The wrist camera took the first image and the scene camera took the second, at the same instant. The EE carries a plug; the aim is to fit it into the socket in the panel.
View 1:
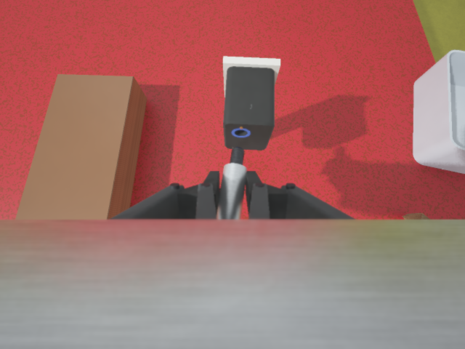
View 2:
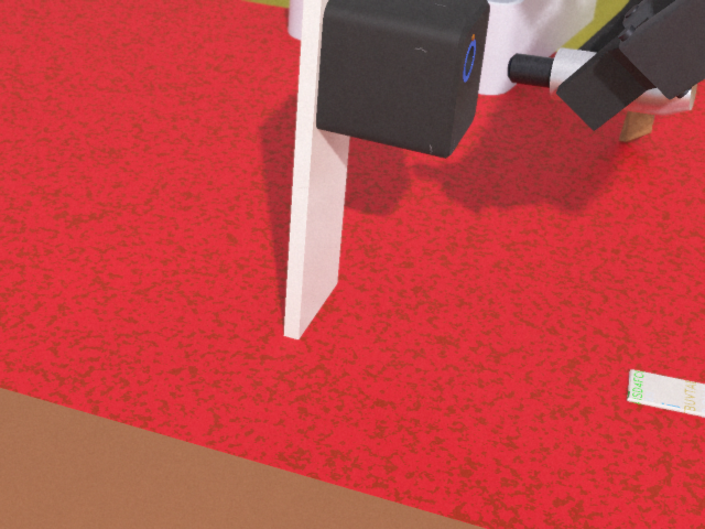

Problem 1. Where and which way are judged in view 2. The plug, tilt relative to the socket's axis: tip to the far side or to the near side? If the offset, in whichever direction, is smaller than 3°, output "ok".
Far side

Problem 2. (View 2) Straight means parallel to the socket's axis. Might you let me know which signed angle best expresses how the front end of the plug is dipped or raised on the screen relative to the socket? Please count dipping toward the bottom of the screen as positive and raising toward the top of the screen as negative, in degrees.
+4°

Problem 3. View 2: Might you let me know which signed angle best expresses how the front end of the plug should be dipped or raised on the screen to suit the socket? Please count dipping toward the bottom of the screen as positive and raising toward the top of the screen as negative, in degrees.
-4°

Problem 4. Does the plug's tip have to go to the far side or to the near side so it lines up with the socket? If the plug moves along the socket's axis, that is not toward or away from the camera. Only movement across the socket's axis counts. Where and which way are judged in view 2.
Far side
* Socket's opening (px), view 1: (240, 133)
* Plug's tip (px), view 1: (238, 149)
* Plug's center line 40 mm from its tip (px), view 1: (229, 208)
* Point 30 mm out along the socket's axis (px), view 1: (238, 175)
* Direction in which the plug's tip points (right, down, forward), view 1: [0.14, -0.92, 0.36]
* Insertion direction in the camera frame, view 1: [0.05, -0.96, 0.26]
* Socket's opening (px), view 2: (469, 60)
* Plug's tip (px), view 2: (510, 67)
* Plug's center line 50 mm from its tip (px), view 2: (684, 91)
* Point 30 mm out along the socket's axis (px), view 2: (570, 82)
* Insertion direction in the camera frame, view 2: [-0.94, -0.24, 0.25]
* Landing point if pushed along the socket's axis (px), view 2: (468, 58)
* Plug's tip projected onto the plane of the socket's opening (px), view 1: (239, 132)

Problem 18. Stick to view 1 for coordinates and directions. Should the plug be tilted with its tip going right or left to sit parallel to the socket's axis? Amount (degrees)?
Left, 5°

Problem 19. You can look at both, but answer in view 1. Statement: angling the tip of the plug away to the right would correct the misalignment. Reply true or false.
false
